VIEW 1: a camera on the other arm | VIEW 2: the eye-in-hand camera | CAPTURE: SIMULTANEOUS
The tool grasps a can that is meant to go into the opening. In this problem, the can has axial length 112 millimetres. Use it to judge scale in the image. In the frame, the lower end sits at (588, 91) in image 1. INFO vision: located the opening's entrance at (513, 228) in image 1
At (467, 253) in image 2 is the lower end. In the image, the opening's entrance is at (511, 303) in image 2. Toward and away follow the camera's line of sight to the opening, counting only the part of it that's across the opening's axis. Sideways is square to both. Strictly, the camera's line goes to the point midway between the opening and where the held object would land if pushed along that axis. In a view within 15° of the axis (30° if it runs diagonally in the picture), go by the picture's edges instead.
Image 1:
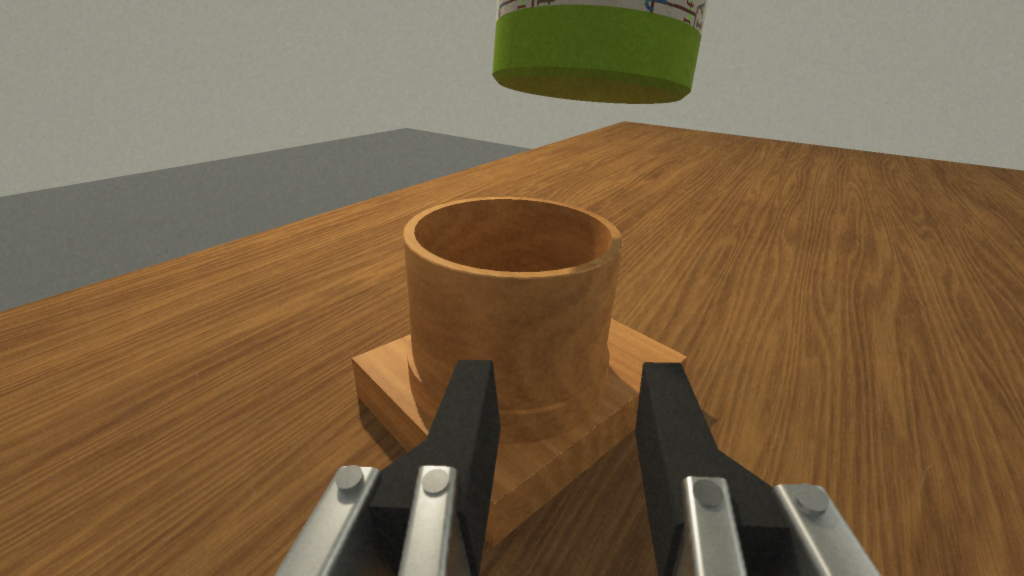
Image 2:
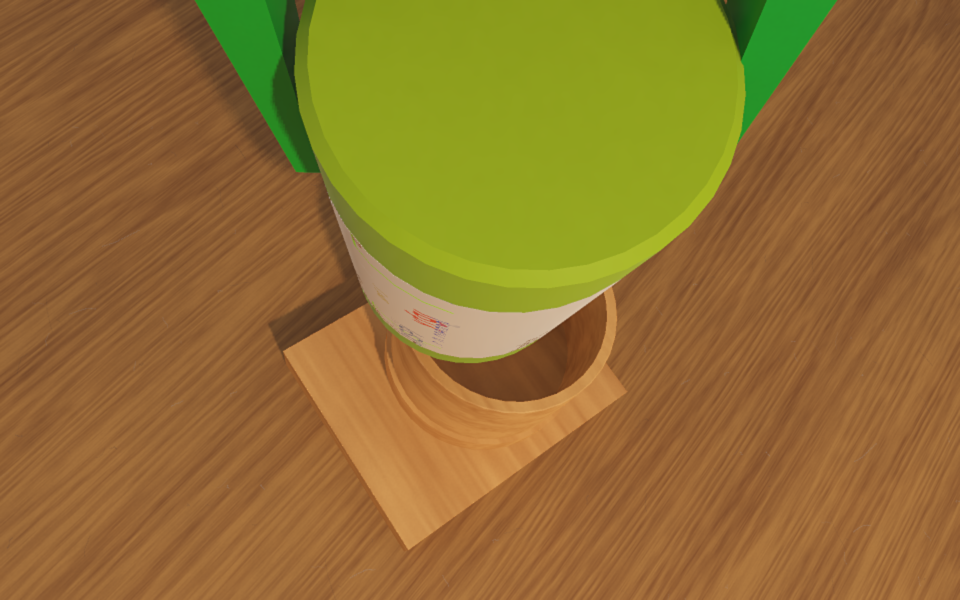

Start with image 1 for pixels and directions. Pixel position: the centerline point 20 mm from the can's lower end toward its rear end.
(597, 24)
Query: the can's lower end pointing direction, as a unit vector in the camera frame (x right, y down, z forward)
[-0.10, 0.95, 0.29]
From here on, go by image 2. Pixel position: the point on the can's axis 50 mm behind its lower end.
(484, 199)
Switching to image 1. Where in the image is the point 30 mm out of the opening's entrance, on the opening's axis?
(517, 144)
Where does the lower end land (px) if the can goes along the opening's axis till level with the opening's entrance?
(574, 225)
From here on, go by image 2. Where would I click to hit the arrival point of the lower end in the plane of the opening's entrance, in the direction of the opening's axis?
(446, 308)
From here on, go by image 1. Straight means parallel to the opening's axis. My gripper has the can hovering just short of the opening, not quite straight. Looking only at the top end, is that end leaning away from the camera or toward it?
Away from the camera.
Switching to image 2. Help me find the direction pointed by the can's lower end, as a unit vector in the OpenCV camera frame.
[-0.09, 0.18, 0.98]
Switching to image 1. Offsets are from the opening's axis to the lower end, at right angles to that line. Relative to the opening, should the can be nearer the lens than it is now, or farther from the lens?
Nearer
